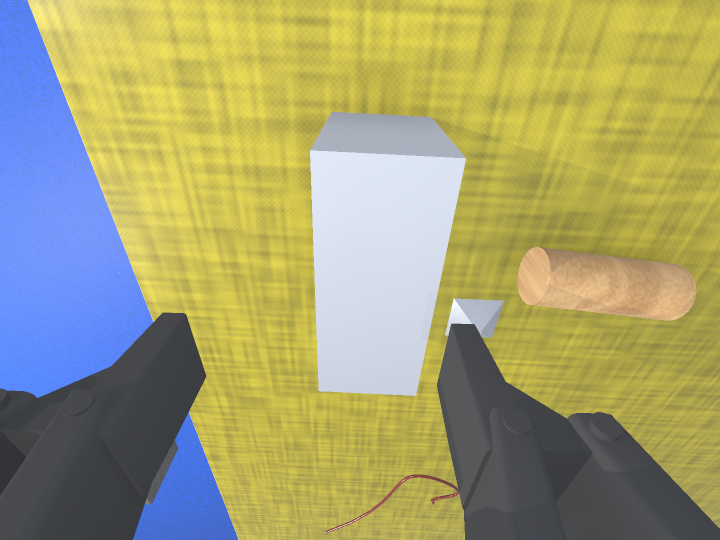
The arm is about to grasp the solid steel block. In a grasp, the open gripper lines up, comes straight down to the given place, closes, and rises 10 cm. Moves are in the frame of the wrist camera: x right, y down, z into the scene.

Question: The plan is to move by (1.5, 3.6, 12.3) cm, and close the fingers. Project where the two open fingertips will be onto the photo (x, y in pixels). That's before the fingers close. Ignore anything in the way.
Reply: (316, 361) and (419, 365)

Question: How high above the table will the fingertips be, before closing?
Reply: 3.7 cm

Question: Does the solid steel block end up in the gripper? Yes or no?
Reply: No

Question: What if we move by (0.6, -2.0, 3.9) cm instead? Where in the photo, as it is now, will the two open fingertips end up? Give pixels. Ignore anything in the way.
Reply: (263, 270) and (435, 276)

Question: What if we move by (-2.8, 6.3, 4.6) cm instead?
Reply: (181, 481) and (343, 487)

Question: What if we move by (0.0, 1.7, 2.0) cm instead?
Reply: (226, 387) and (428, 395)

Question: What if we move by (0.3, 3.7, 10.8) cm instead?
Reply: (292, 369) and (403, 373)

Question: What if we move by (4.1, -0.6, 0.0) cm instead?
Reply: (354, 325) and (601, 335)

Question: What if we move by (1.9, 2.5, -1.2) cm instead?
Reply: (255, 472) and (540, 484)

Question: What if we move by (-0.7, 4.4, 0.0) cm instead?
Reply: (171, 518) and (417, 528)
